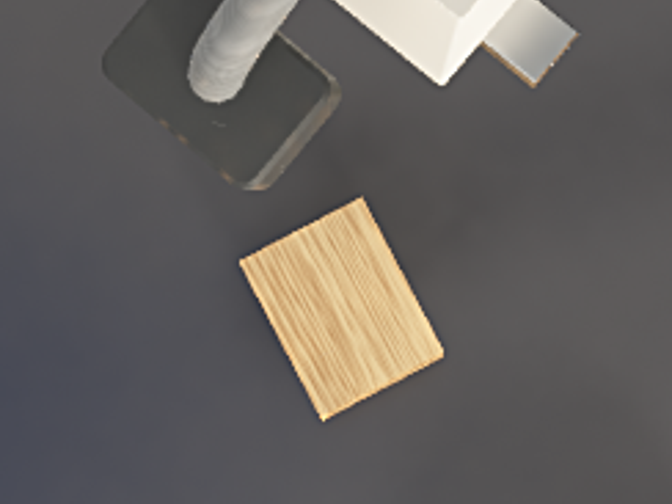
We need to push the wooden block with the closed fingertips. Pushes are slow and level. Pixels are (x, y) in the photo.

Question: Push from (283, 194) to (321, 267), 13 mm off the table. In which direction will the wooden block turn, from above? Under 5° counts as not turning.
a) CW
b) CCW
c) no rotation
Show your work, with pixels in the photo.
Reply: In the photo, it goes mostly down.
The center of mass is at (342, 309).
The push's line passes through the center of mass.
Pushing down, through the center of mass, slides it with almost no turn.
Answer: c
